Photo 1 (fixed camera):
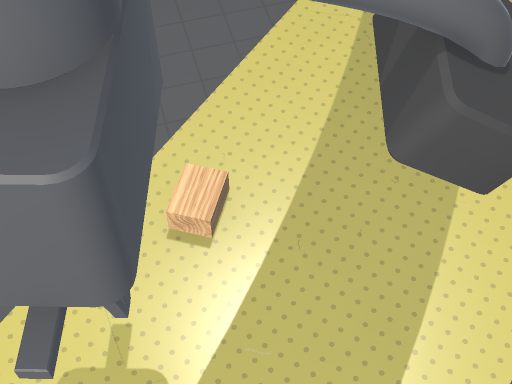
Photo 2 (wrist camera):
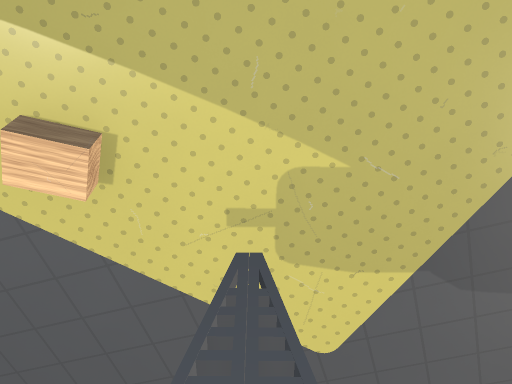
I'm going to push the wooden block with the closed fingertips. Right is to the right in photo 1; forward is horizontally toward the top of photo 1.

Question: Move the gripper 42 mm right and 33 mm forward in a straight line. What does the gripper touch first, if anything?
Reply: Nothing
